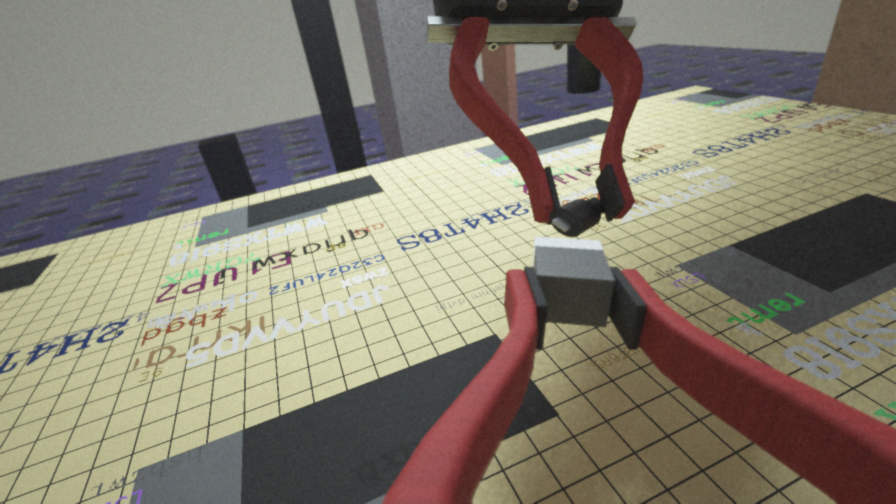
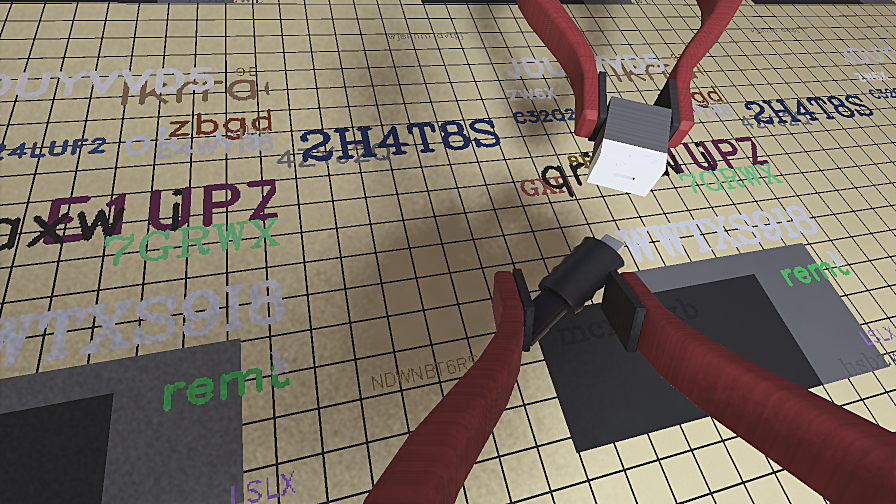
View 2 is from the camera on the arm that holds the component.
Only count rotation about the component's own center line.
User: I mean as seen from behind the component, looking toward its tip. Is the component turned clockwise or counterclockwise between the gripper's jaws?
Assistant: Counterclockwise

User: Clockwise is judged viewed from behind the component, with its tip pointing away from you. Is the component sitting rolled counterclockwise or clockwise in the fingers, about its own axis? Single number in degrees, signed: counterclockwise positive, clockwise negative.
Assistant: 24.8

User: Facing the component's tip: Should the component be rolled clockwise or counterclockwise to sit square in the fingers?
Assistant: Counterclockwise
